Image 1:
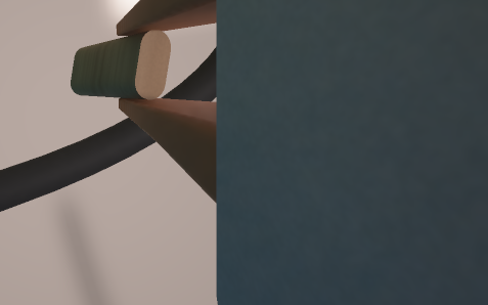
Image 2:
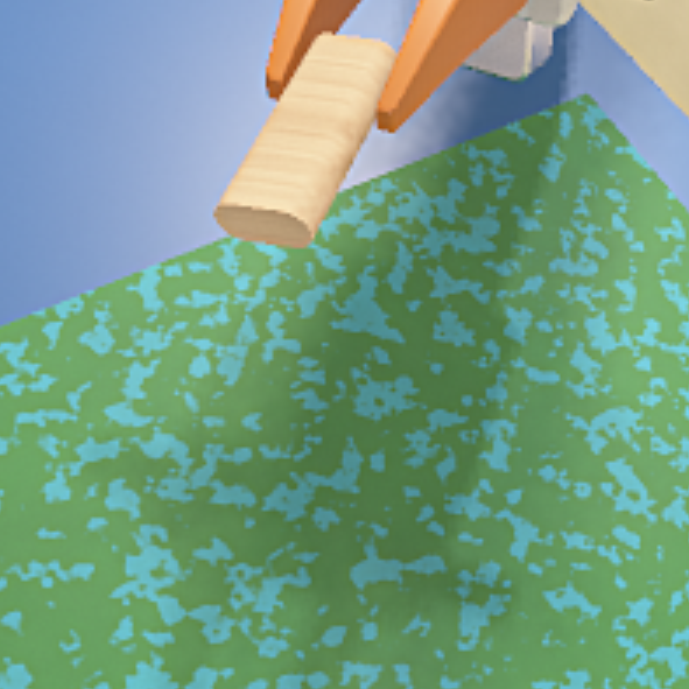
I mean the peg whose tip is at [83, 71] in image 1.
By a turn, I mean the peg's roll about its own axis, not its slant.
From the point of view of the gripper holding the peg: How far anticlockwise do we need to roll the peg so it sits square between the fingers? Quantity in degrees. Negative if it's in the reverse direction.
13
